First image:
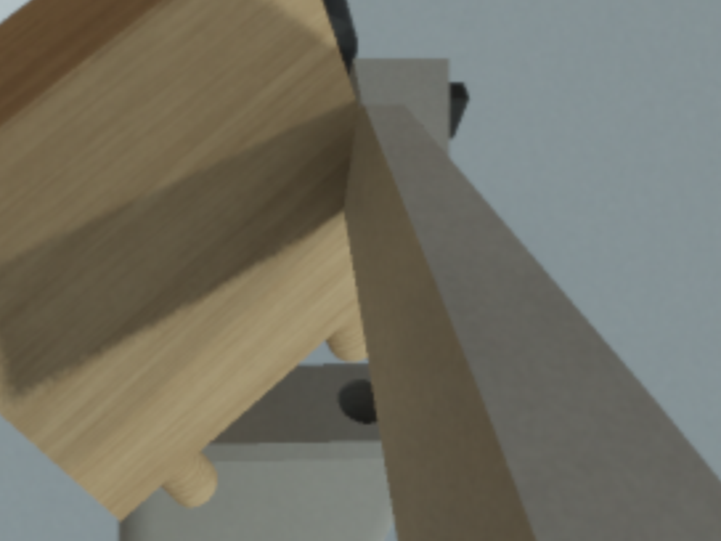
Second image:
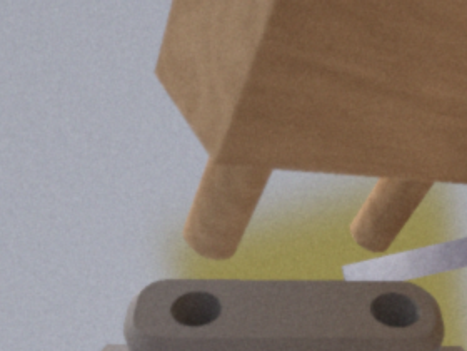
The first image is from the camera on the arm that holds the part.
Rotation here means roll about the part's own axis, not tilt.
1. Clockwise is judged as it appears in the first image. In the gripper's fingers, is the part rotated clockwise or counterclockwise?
counterclockwise
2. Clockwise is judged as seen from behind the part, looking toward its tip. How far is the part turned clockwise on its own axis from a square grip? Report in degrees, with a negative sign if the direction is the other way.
-31.8
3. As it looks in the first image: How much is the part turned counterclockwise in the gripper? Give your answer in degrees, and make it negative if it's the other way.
31.8
